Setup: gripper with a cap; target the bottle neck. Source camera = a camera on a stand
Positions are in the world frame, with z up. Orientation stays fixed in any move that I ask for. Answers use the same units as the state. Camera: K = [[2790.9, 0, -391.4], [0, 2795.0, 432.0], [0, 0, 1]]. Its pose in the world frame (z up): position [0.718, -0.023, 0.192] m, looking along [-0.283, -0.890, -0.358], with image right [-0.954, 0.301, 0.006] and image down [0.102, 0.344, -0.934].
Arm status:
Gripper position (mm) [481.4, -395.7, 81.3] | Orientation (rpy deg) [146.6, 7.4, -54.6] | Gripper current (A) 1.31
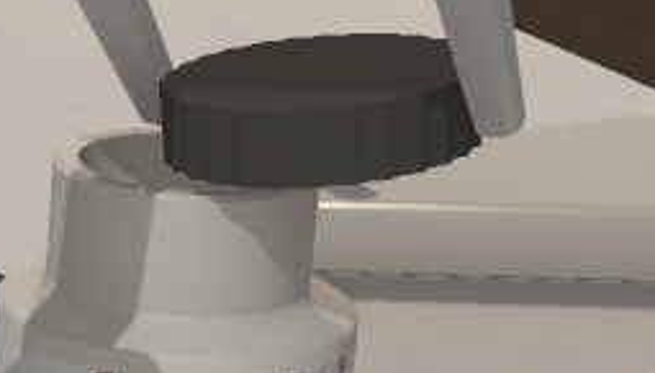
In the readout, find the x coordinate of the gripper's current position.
481.4 mm
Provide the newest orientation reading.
[146.6, 7.4, -54.6]
